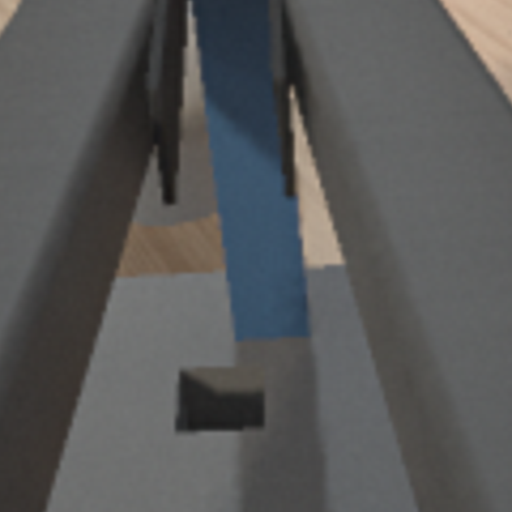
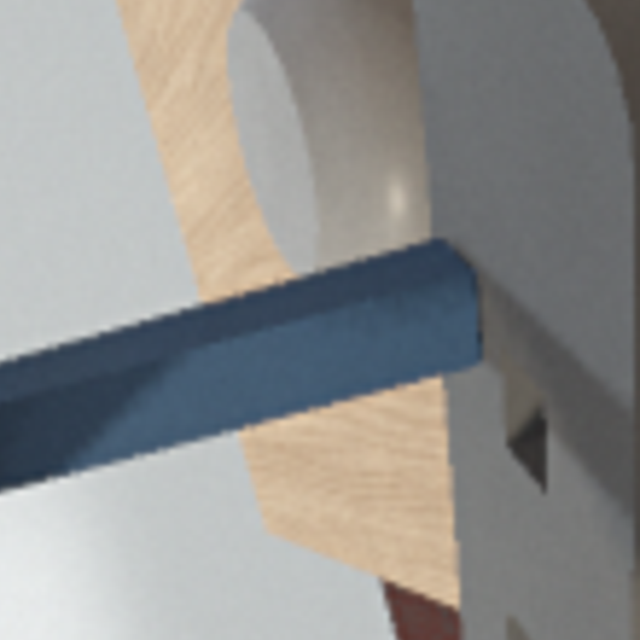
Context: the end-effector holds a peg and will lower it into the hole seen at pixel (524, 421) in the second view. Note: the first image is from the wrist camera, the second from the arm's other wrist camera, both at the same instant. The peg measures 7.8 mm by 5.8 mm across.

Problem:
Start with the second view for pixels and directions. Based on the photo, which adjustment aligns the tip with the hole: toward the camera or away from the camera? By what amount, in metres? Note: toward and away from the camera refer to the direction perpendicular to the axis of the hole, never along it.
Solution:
Toward, 0.004 m
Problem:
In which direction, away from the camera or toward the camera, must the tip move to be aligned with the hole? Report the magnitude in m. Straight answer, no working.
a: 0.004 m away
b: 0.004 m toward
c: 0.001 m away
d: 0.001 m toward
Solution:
b
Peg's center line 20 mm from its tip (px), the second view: (185, 376)
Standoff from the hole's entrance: 0.000 m
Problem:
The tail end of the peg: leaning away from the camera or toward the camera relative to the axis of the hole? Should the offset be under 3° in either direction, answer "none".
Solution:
none
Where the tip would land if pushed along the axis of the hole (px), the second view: (467, 298)
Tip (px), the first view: (272, 316)
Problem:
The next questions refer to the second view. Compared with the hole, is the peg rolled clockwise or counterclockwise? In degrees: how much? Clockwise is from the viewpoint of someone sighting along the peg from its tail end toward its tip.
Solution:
0°
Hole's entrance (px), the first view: (220, 397)
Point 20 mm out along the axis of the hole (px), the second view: (231, 497)
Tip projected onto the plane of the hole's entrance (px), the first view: (272, 317)
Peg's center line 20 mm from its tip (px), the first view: (254, 163)
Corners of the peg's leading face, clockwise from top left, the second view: (445, 235), (479, 269), (485, 364), (452, 326)
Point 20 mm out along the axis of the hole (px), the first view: (198, 238)
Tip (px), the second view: (465, 299)
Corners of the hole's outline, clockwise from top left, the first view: (178, 368), (263, 364), (264, 428), (174, 433)
